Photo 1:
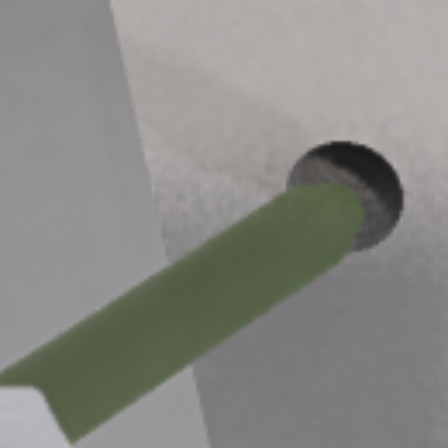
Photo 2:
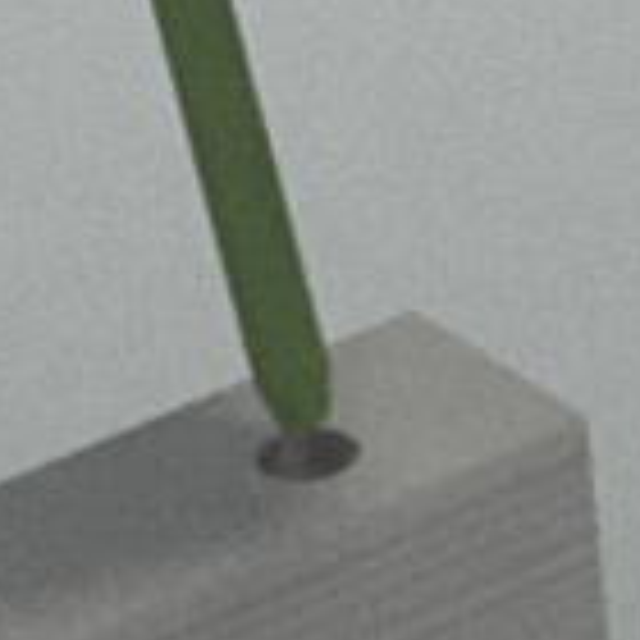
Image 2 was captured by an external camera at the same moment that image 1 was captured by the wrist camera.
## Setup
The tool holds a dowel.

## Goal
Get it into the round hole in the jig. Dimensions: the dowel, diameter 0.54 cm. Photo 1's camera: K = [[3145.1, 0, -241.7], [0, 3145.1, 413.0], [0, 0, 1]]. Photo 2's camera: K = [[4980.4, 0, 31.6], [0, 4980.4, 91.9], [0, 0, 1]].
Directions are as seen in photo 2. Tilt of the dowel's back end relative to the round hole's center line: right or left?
left

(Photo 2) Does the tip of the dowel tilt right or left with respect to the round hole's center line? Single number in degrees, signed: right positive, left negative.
8

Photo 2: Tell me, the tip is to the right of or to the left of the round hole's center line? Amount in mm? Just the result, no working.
0.1 mm right

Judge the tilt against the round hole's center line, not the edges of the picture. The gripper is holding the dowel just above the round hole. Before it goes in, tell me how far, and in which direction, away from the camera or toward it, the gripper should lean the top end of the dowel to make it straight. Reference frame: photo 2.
19 degrees, toward the camera
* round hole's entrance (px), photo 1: (343, 197)
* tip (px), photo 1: (338, 209)
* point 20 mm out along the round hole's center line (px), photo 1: (285, 318)
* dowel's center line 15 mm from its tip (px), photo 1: (208, 295)
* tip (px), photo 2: (305, 423)
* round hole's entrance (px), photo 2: (307, 454)
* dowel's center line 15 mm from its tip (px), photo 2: (248, 213)
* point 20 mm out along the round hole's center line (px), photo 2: (274, 196)
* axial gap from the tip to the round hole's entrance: 2.5 mm
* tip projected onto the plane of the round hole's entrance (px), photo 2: (309, 455)
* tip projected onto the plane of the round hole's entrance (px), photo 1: (345, 195)
